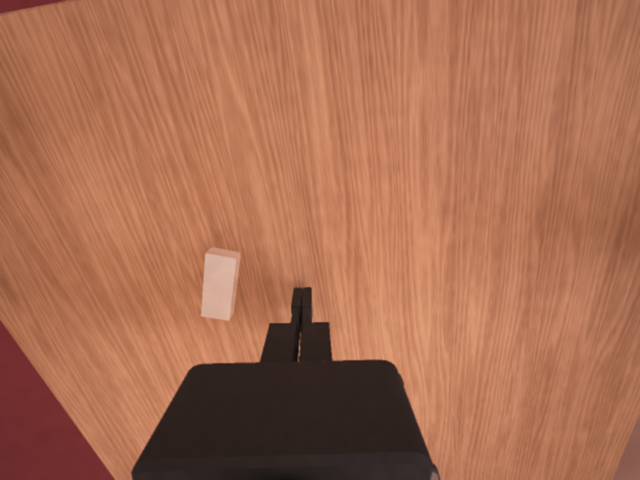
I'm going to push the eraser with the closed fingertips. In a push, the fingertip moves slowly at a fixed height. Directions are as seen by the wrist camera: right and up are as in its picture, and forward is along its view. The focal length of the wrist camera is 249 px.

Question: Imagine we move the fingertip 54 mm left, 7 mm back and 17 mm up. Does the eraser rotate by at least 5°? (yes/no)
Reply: yes

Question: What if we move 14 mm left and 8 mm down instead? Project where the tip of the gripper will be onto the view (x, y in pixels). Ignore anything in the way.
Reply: (284, 311)

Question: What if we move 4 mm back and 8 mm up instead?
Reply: (302, 290)

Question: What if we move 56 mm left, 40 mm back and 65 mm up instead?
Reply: (199, 203)
